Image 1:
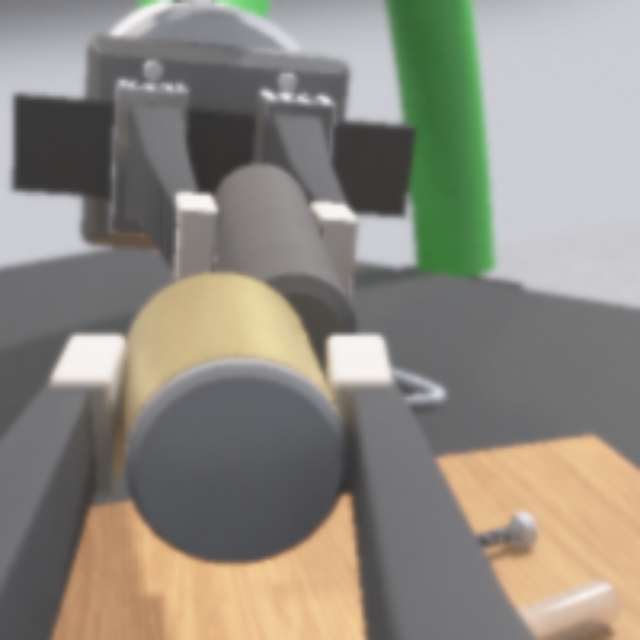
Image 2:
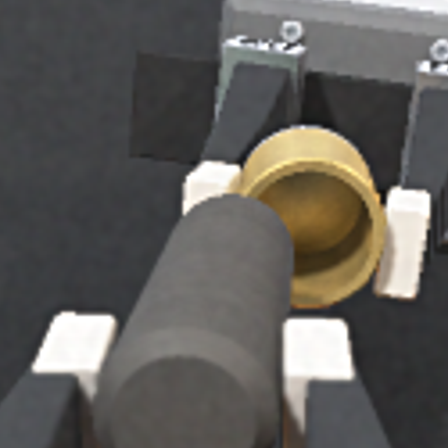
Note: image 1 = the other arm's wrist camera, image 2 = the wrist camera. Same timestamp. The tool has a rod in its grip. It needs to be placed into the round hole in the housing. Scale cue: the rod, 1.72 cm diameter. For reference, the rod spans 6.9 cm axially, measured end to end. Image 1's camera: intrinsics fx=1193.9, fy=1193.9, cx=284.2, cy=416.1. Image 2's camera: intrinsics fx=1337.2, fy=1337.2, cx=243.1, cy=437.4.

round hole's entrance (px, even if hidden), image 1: (216,360)
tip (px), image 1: (294,341)
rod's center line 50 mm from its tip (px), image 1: (266,237)
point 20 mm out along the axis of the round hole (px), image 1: (206,308)
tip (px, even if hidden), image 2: (232,253)
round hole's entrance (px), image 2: (309,235)
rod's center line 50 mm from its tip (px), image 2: (201,362)
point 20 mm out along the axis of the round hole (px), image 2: (313,269)
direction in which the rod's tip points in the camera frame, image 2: [0.06, -0.35, 0.93]
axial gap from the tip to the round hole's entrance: 0.0097 m
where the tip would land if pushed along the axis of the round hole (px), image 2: (234,237)
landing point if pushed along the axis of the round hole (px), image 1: (304,368)
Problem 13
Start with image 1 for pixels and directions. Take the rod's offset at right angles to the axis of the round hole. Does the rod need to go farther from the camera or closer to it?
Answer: Closer to the camera, by 4.3 mm.
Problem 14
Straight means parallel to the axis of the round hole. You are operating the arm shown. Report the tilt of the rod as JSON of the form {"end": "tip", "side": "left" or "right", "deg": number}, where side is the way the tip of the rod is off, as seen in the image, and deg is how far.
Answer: {"end": "tip", "side": "left", "deg": 2}
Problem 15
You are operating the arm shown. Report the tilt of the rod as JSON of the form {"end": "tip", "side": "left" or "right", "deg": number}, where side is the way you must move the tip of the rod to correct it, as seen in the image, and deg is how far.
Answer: {"end": "tip", "side": "right", "deg": 2}
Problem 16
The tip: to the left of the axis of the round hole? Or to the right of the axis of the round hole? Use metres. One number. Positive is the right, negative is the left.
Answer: 0.0100
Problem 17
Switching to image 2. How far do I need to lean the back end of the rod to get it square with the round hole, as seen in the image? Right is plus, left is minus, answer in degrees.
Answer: 2°
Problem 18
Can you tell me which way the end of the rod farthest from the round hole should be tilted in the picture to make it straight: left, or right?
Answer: Right
